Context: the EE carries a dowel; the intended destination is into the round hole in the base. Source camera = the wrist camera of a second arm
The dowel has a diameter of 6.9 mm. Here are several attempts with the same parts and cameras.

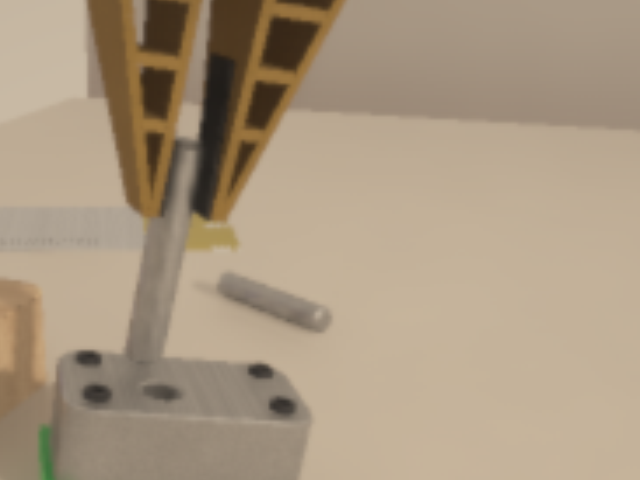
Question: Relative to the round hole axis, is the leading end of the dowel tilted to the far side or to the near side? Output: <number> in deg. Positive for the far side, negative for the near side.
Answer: 0
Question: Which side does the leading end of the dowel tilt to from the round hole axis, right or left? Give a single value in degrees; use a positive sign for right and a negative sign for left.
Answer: -3
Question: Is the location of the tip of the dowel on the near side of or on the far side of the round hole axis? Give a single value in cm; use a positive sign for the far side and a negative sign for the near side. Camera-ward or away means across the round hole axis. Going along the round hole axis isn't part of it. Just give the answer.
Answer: 0.86
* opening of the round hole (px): (161, 390)

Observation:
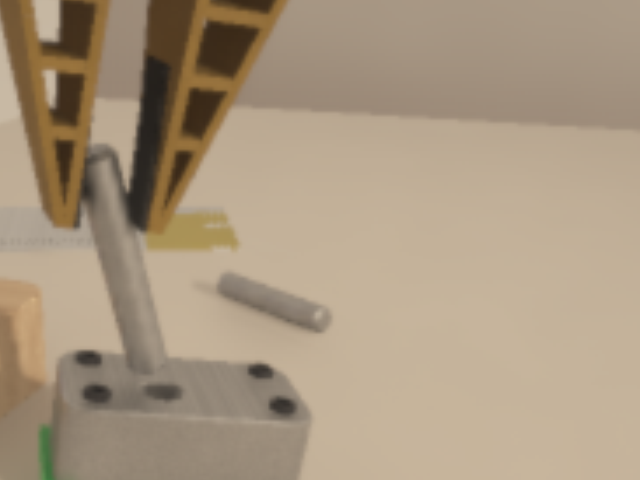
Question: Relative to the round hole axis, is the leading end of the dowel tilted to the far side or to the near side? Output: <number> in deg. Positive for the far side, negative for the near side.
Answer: 10
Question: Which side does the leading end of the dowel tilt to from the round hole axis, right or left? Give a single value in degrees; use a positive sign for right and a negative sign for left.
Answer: 20
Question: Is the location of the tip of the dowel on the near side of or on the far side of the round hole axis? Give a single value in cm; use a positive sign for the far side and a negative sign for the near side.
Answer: 0.39
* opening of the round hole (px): (161, 390)

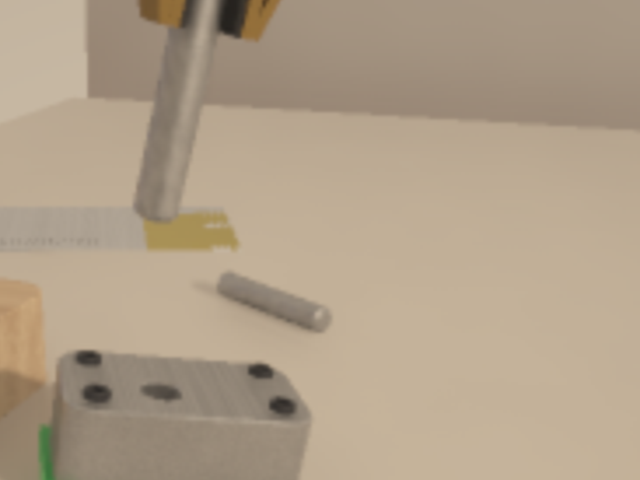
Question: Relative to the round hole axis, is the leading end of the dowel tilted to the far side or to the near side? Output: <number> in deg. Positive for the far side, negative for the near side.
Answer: 0
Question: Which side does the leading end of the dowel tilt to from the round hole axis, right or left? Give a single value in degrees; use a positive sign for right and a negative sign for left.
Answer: -4
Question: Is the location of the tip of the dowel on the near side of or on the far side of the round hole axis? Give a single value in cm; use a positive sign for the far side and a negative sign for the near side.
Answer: -0.58
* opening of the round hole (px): (161, 390)

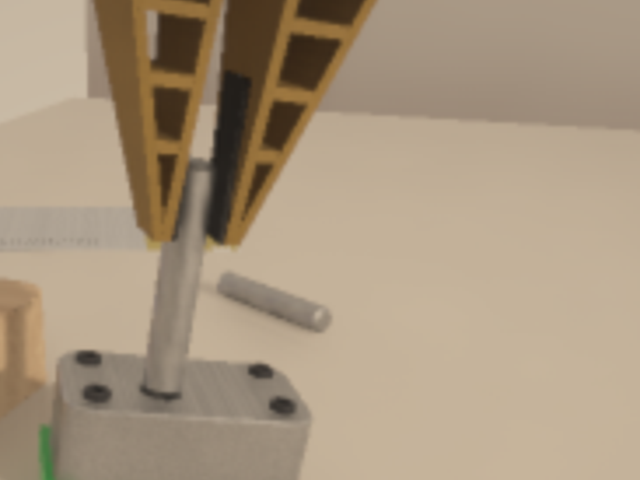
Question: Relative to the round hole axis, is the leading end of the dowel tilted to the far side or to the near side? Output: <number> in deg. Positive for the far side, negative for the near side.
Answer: 0
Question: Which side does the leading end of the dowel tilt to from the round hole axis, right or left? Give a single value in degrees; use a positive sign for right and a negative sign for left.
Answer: 0
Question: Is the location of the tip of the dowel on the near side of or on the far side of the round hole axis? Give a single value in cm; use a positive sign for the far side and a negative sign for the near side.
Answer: 0.00
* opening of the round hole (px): (161, 390)
